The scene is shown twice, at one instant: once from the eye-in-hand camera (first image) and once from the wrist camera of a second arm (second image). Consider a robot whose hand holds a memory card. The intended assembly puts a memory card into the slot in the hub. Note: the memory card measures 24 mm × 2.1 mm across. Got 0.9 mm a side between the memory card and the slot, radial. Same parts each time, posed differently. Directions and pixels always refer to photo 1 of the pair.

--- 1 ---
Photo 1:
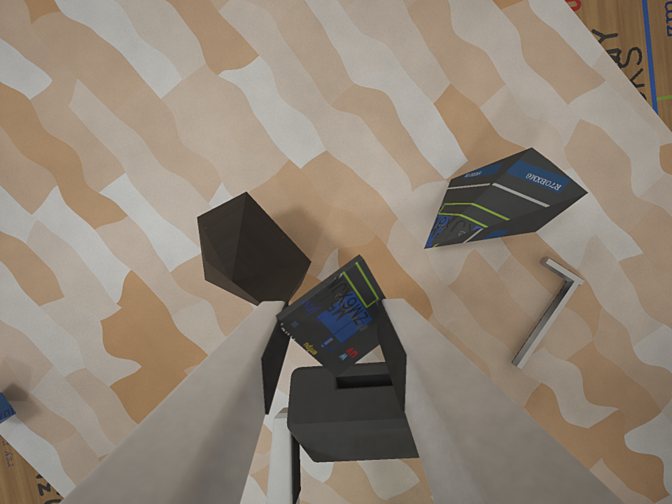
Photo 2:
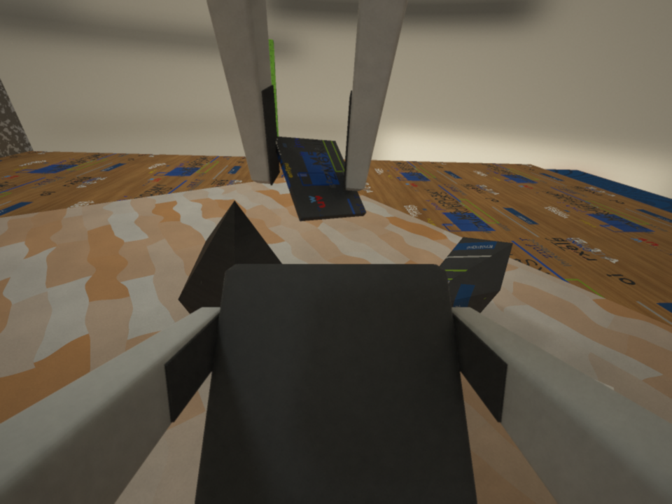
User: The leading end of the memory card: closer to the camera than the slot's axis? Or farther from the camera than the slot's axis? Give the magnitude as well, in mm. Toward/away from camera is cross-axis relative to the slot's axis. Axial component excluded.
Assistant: farther, 1 mm
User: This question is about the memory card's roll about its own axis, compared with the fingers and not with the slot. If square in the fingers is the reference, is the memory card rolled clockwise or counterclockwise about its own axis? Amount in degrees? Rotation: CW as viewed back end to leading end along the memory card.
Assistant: counterclockwise, 26°
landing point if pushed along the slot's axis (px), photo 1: (369, 376)
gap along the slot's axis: 20 mm

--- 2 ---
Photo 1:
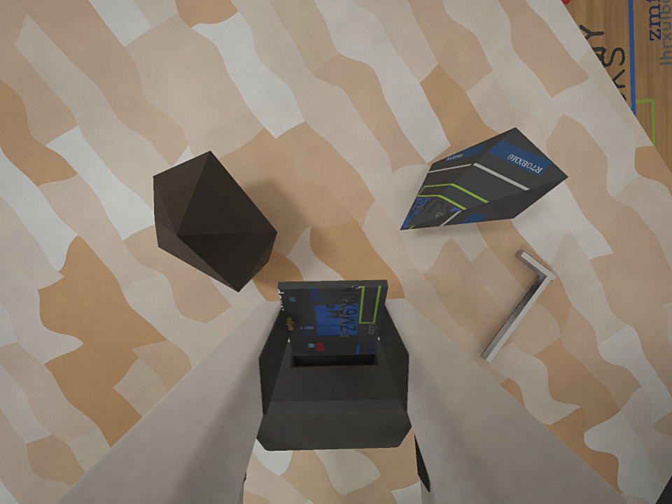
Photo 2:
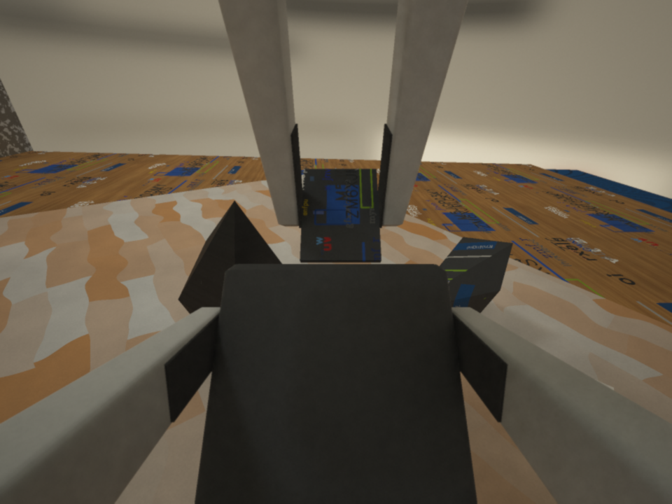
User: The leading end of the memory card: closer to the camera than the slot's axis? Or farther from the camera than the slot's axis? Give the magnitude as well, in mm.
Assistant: 0 mm
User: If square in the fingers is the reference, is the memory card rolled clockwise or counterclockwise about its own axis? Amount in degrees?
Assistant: 0°
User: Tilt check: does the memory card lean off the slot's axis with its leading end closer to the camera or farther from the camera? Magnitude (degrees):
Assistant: 0°
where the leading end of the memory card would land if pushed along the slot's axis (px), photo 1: (334, 358)
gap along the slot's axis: 4 mm

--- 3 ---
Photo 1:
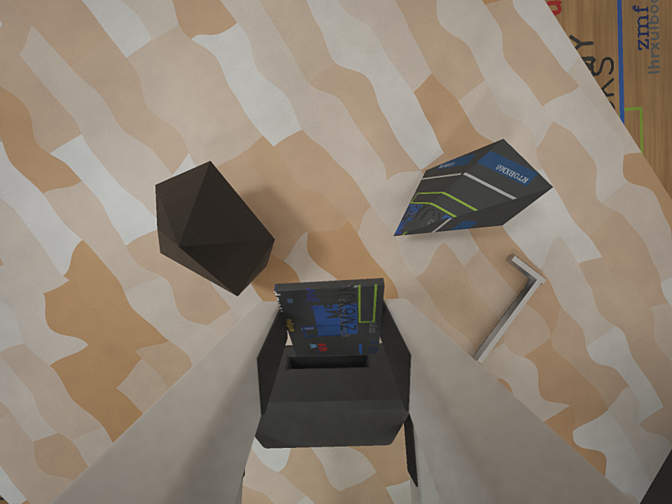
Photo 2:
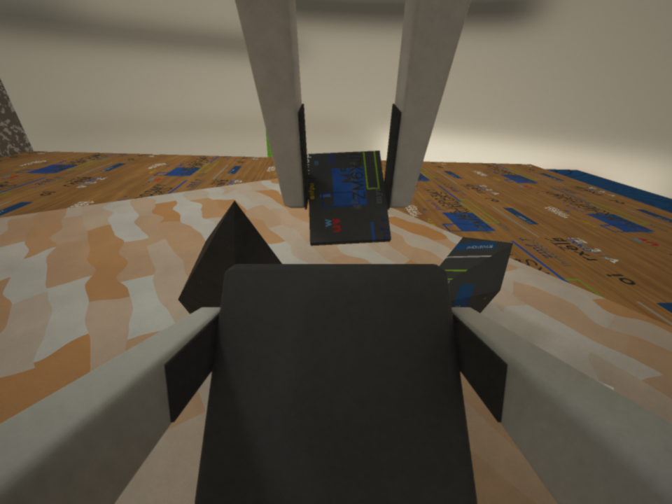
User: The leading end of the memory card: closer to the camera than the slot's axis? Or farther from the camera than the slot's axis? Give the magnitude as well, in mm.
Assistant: closer, 2 mm
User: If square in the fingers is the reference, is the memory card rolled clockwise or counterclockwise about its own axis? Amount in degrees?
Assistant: 0°
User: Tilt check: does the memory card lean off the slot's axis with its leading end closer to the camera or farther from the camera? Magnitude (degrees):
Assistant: 0°
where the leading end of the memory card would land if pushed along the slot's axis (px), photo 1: (337, 365)
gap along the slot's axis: 10 mm

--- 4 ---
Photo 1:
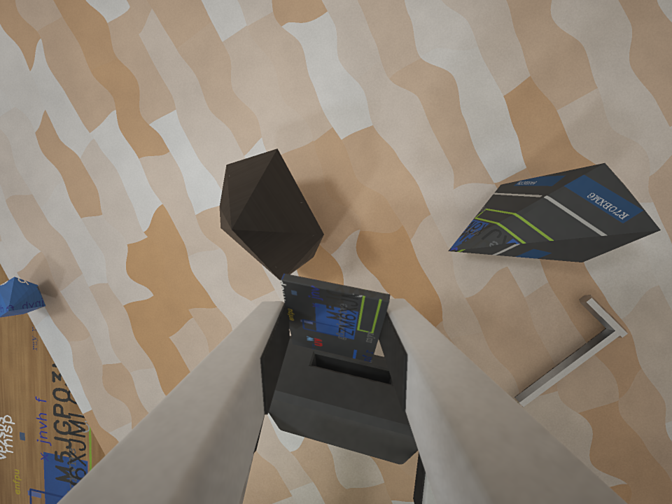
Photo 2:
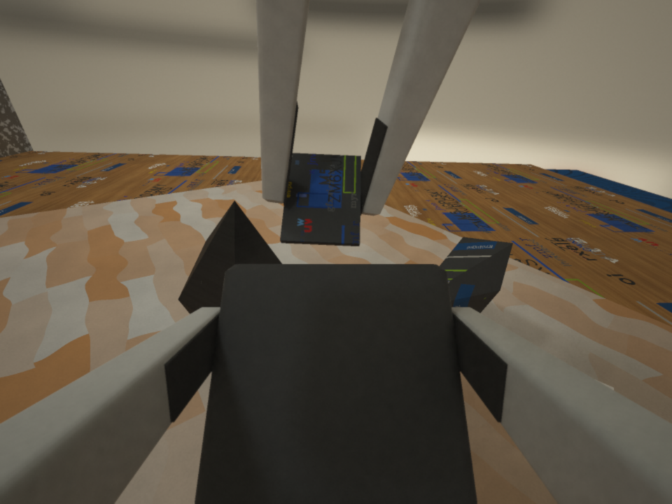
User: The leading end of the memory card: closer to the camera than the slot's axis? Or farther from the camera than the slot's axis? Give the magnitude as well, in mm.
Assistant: farther, 1 mm
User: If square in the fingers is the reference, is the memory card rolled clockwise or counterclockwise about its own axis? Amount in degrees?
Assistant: clockwise, 14°
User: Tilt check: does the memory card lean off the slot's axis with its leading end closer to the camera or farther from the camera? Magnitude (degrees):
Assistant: 0°
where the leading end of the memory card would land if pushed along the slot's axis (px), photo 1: (332, 363)
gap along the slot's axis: 10 mm

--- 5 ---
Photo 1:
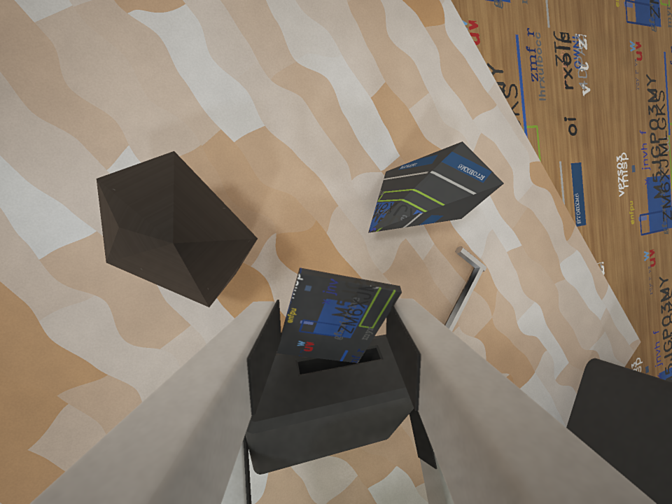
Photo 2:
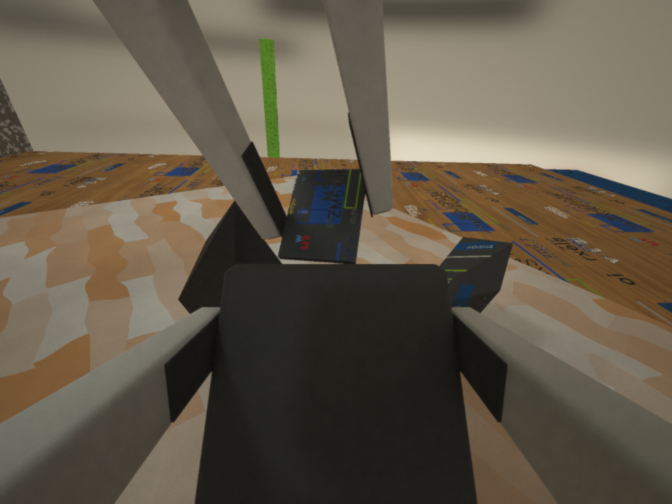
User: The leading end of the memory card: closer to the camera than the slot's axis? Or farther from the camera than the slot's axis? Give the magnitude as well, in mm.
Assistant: closer, 3 mm
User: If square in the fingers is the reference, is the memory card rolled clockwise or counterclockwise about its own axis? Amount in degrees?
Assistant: counterclockwise, 1°
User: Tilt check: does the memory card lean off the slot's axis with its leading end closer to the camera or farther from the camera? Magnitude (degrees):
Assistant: closer, 4°
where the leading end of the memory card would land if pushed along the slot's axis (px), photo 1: (316, 363)
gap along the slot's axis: 5 mm
